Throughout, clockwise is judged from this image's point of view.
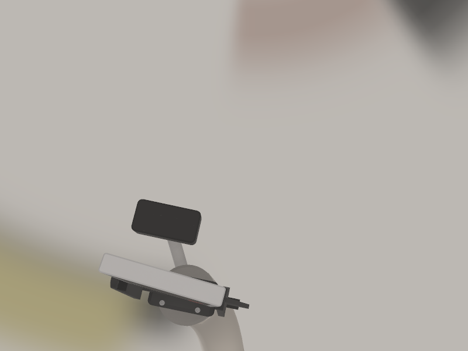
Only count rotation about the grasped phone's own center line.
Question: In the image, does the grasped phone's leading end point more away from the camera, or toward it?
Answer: Toward
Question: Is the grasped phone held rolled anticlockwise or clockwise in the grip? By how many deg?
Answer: Clockwise, 4°
